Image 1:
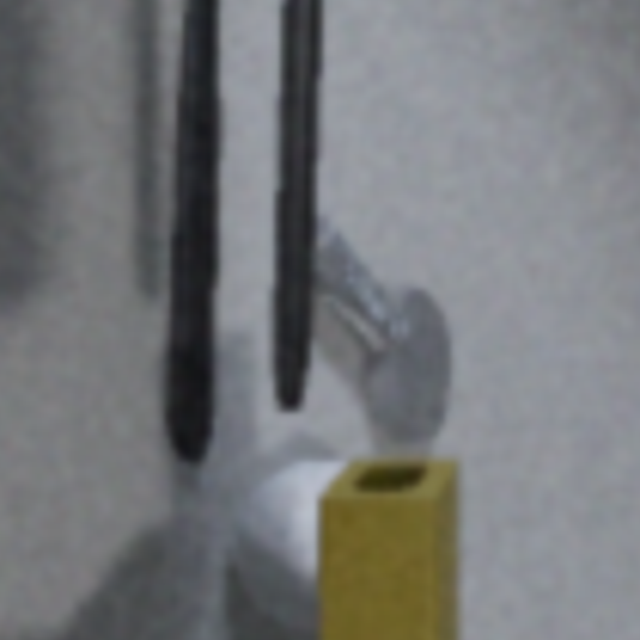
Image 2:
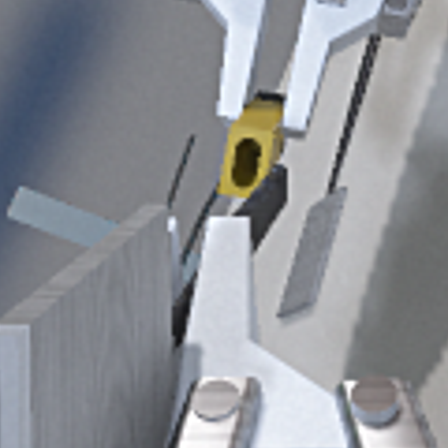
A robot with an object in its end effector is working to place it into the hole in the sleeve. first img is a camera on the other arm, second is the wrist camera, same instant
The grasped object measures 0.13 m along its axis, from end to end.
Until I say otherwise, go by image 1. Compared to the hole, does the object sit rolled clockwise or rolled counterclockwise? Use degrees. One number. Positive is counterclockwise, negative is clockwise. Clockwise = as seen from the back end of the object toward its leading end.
12
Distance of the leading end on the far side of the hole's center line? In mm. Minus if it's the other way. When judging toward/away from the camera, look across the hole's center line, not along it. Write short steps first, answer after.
Image 1: leading end at (289, 405), hole at (391, 477)
Image 2: leading end at (282, 181), hole at (246, 163)
Let g be the gap along the axis, d the offset away from image 1's camera, and s the offset to the right in image 1
s ≈ -7.6 mm
In image 1 it looks 5.7 mm out along the axis: 0.98 g + 0.22 d + 0.01 s = 5.7
In image 2 it looks -0.5 mm out along the axis: 0.23 g + 0.83 d + 0.51 s = -0.5
Solving: g = 5.3 mm, d = 2.6 mm
Answer: 2.6
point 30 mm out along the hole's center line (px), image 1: (385, 80)
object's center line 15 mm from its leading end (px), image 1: (296, 210)
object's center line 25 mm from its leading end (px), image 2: (261, 209)
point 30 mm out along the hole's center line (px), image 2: (224, 199)
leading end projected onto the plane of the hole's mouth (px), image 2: (284, 175)
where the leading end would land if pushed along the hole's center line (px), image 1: (291, 474)
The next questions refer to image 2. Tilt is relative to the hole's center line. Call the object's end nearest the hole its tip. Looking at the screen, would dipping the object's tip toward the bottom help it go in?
No
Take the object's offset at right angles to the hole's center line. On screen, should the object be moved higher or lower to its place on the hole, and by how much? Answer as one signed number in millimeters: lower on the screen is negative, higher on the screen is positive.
+2.4 mm
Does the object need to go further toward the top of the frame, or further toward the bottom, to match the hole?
Further toward the top
